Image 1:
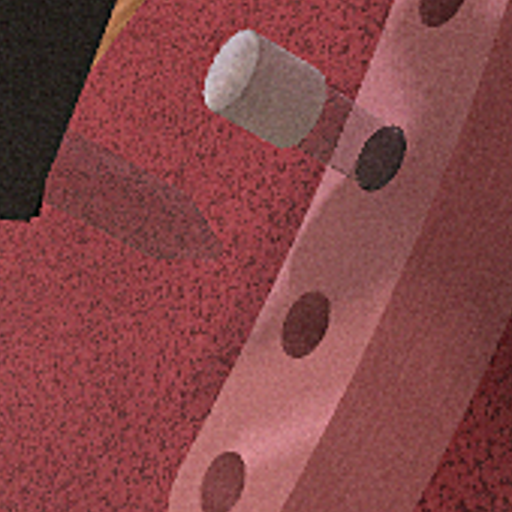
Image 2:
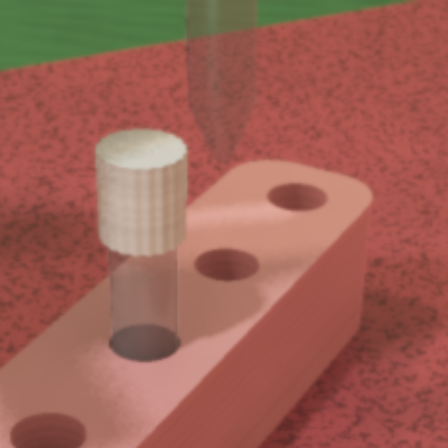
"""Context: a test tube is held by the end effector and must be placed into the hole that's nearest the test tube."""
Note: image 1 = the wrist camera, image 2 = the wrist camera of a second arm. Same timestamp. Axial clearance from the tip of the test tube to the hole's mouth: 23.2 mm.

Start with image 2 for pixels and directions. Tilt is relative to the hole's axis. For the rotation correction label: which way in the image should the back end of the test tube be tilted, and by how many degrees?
Right, 2.2°
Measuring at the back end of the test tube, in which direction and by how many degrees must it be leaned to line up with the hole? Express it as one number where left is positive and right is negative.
-2.2°
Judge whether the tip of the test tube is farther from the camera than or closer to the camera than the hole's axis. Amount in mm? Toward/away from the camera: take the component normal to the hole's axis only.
Closer, 5 mm
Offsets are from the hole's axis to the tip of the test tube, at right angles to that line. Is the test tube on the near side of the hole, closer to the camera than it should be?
Yes
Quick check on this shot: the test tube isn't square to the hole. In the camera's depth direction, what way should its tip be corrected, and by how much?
Toward the camera, 1.9°
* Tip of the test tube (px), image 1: x=217, y=251
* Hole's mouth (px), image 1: x=305, y=324
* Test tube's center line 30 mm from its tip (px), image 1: x=75, y=174
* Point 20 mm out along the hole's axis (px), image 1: x=222, y=286
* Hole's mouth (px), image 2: x=226, y=264
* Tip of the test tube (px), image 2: x=223, y=159
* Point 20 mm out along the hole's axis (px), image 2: x=229, y=165
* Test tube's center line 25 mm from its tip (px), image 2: x=221, y=17
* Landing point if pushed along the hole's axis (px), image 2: x=220, y=276
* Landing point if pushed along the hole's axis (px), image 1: x=313, y=298
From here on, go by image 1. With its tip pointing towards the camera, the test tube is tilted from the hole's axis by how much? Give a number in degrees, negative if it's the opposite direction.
-1.2
